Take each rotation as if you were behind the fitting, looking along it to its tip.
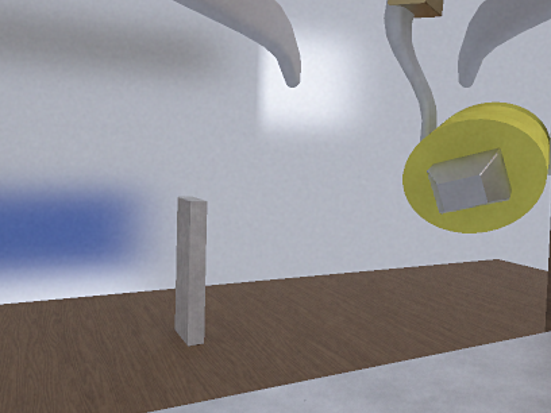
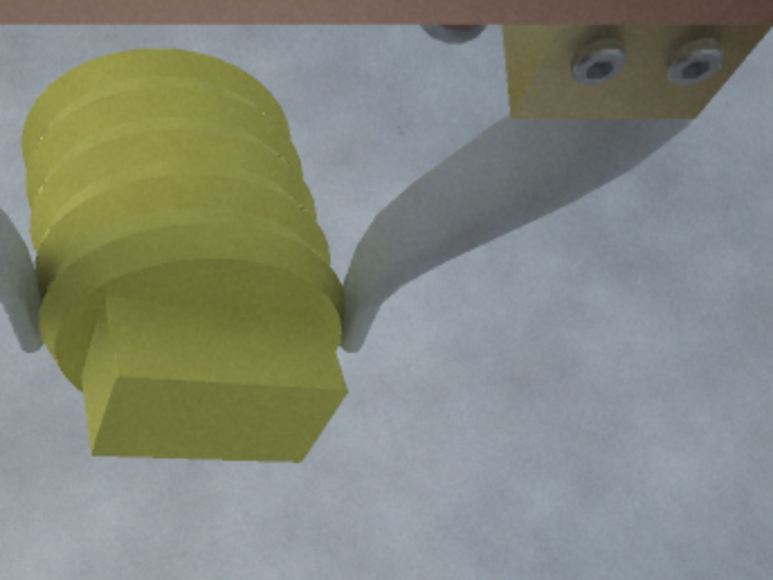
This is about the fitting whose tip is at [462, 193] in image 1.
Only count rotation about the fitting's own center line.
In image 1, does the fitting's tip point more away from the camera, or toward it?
toward
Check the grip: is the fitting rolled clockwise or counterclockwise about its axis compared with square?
clockwise
